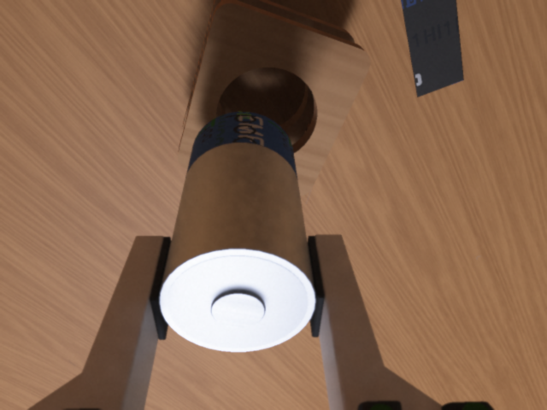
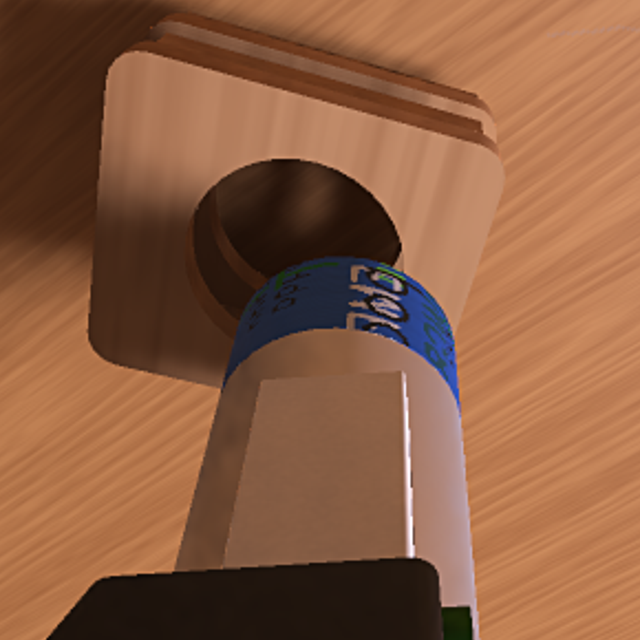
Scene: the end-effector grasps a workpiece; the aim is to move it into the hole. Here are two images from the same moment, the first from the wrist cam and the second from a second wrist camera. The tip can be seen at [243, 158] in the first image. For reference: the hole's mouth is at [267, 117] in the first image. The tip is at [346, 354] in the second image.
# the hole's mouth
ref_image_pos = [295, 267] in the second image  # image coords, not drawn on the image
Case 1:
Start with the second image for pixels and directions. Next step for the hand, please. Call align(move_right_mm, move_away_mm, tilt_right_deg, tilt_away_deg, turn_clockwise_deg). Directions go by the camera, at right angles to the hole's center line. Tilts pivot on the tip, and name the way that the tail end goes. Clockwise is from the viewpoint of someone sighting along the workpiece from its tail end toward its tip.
align(-10.3, -6.1, -2, -3, 0)
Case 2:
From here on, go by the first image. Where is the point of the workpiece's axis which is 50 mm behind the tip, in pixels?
[239, 269]
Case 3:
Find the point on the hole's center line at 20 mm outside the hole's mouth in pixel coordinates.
[272, 145]
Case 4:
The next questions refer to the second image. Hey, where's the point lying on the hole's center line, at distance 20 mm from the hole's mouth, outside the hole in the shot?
[278, 327]
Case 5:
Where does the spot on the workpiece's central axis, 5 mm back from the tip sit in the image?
[344, 372]
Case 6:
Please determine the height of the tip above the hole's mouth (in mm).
13 mm
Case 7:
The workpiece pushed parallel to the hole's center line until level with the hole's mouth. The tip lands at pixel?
[351, 315]
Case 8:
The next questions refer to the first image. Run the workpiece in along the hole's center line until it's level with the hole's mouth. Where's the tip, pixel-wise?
[241, 139]
